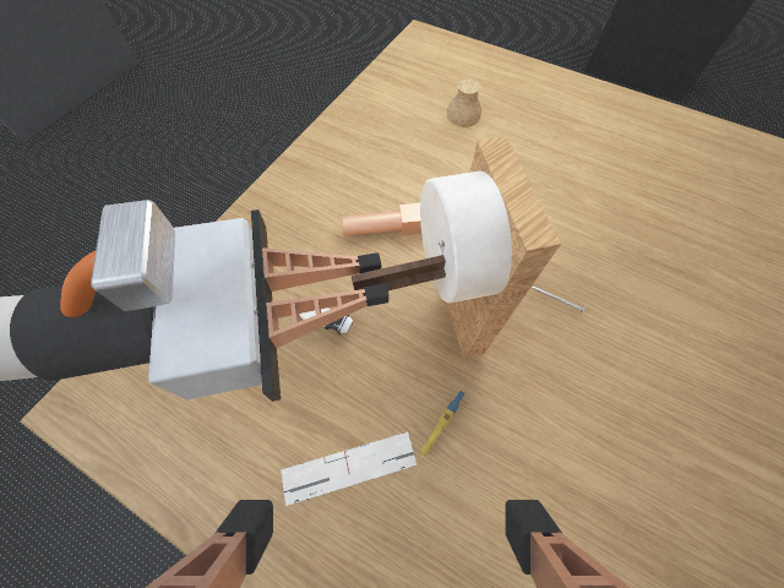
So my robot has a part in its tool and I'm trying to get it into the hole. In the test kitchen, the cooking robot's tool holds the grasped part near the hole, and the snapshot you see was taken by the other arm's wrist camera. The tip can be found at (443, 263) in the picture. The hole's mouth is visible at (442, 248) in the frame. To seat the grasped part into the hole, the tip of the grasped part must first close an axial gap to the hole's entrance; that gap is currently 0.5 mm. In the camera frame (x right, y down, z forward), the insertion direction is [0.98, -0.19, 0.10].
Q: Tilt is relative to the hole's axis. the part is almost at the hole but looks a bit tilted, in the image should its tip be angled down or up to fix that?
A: its tip should be angled down.

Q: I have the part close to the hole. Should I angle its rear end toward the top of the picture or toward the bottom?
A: Top

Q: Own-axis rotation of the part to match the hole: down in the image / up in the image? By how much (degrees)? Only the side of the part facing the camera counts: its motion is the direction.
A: Hard to tell from this view: somewhere between 22° up and 6° down. A closer look or another angle would help.

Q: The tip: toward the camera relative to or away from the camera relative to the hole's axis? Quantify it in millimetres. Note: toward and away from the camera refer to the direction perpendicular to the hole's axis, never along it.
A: Unclear from this view: probably between 0.0 mm and 15.0 mm away. I'd look again from closer, or from another side.

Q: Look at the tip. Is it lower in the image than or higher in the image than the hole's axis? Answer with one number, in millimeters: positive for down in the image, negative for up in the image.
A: 10.9

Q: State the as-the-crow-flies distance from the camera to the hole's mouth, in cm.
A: 27.2 cm

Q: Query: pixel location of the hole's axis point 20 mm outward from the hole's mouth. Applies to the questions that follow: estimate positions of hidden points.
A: (414, 253)

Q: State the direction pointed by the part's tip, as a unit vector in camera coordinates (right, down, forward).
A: [0.97, -0.23, 0.12]

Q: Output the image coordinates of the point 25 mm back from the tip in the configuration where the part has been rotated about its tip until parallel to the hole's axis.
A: (409, 270)

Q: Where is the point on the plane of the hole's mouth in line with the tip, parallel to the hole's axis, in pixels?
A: (443, 263)

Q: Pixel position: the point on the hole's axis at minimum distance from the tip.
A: (441, 248)
